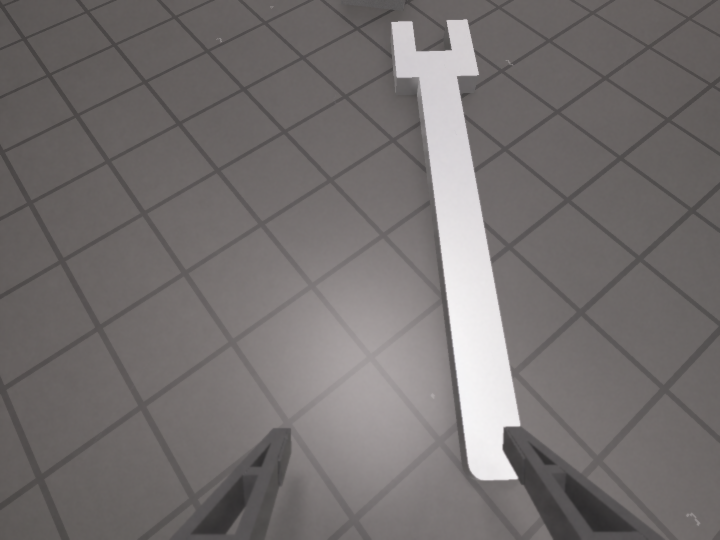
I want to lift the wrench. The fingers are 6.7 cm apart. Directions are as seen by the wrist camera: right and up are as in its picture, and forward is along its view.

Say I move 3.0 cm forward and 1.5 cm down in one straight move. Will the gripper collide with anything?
Yes.

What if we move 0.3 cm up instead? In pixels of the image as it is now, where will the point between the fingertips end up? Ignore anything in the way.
[396, 430]

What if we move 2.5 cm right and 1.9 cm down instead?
[474, 500]

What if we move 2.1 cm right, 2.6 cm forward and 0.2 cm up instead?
[447, 406]
